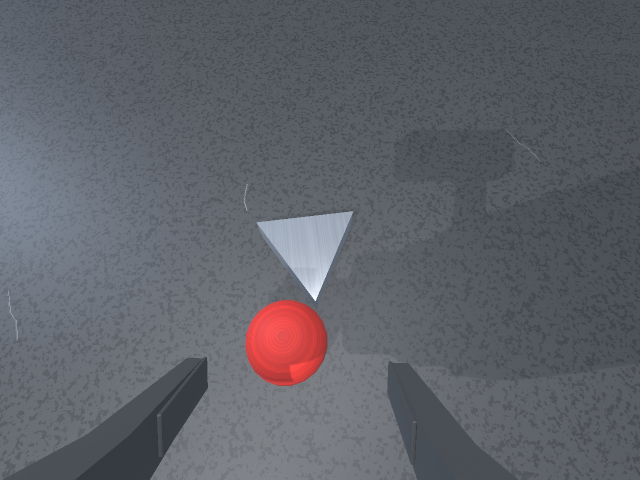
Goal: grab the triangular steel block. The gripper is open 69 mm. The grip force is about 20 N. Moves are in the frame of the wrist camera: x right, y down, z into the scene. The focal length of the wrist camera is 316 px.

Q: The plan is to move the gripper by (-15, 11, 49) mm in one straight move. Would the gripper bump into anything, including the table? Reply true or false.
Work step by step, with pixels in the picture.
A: Path of the gripper's tip: (297, 374) to (276, 356)
Height above the table: 60 mm to 10 mm
Nothing is in the way.
Answer: false

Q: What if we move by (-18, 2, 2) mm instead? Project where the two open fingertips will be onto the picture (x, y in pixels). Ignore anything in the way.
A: (162, 376) and (338, 381)

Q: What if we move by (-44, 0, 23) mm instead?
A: (128, 351) and (278, 354)
